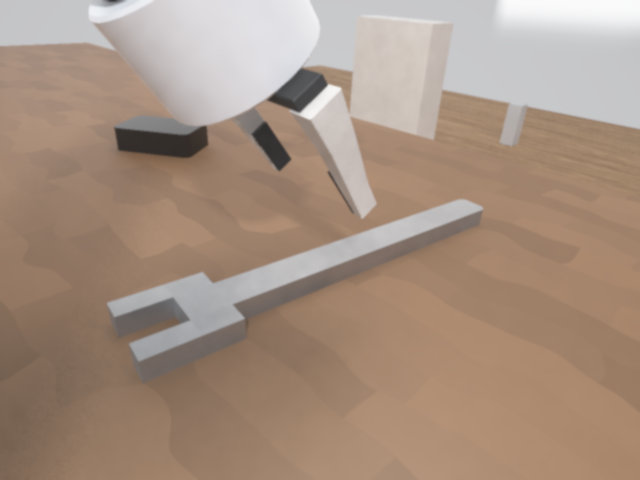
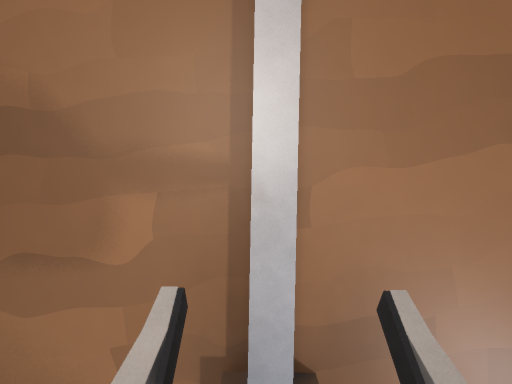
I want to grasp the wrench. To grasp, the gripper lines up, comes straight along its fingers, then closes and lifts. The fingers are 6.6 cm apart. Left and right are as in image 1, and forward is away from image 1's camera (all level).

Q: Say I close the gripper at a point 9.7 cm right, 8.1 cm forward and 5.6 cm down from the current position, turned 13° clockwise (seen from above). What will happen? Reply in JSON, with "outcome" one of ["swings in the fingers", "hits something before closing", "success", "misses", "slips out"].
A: {"outcome": "swings in the fingers"}
